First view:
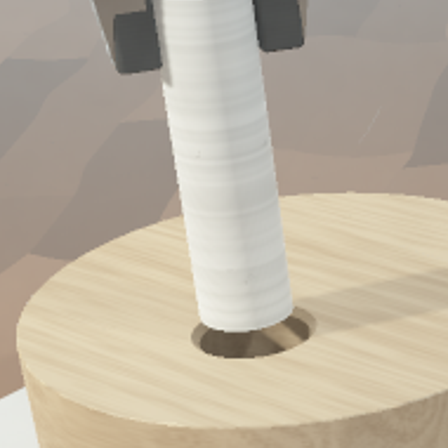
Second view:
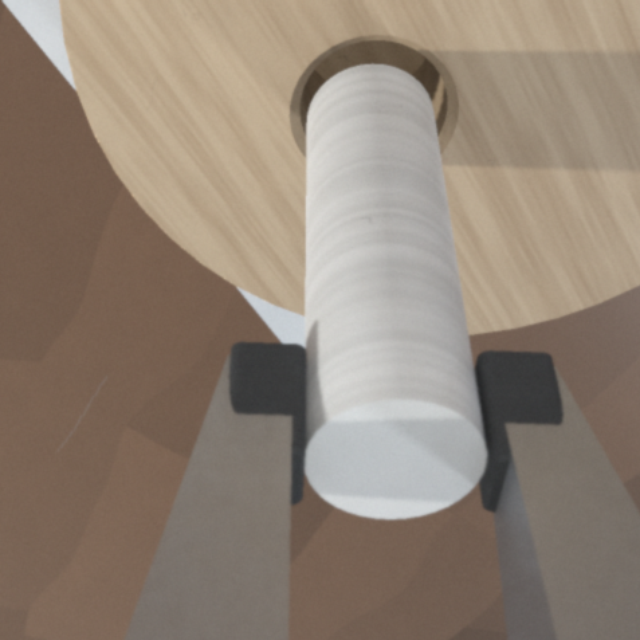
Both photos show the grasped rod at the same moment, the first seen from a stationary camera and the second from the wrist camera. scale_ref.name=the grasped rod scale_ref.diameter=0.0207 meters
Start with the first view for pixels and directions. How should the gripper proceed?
It's lined up and straight, so guide it straight in.
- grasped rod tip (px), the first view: (246, 311)
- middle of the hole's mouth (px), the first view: (254, 330)
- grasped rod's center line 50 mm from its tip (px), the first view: (214, 95)
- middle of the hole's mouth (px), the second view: (373, 115)
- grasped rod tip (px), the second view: (370, 123)
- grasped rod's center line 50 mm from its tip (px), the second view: (385, 326)
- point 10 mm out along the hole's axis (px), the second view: (376, 147)
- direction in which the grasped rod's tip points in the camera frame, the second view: [0.02, -0.72, 0.70]
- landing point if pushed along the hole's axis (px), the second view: (369, 109)
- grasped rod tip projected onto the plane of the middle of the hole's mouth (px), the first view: (249, 329)
